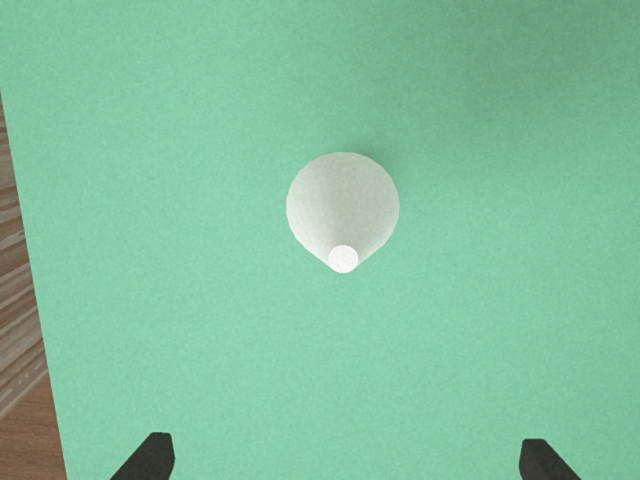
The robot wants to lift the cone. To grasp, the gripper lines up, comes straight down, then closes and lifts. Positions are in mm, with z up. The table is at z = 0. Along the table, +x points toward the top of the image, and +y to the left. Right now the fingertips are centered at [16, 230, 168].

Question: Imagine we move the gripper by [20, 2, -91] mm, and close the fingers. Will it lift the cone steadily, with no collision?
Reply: Yes

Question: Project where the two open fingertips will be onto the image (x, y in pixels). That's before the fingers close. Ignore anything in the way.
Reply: [239, 252] and [440, 251]
